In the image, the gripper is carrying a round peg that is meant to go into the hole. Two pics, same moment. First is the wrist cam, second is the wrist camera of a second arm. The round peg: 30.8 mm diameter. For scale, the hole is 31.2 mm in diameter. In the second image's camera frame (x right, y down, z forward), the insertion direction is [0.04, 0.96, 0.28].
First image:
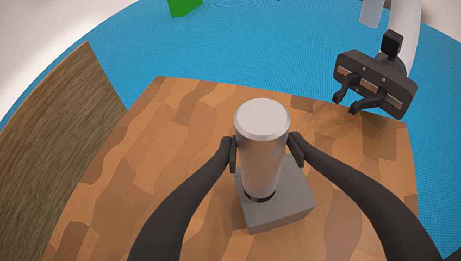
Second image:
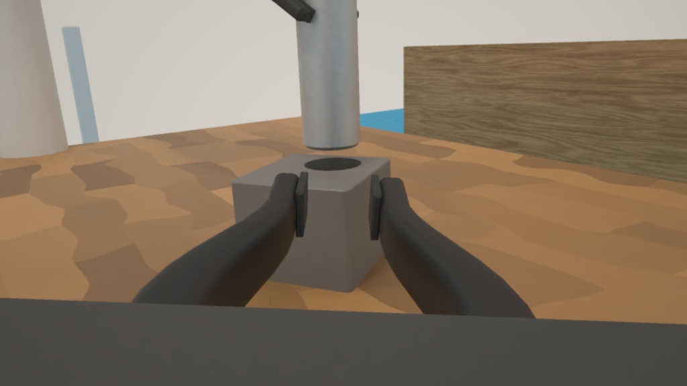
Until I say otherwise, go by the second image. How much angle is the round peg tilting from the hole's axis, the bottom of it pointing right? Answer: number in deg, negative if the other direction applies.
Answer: 0.0
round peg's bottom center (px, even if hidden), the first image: [259, 183]
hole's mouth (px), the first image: [259, 187]
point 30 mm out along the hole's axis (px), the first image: [260, 173]
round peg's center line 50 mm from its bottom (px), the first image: [261, 154]
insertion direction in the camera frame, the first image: [0.10, 0.61, 0.79]
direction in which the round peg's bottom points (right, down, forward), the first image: [0.10, 0.61, 0.79]
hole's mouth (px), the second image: [332, 163]
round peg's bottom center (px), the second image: [332, 145]
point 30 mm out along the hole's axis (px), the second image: [330, 108]
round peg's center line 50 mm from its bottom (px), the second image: [327, 48]
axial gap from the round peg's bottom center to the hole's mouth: 10.0 mm
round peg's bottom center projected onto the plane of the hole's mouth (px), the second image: [332, 163]
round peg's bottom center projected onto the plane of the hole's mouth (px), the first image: [259, 187]
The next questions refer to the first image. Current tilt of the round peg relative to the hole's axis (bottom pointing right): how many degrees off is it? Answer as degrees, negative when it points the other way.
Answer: 0.0
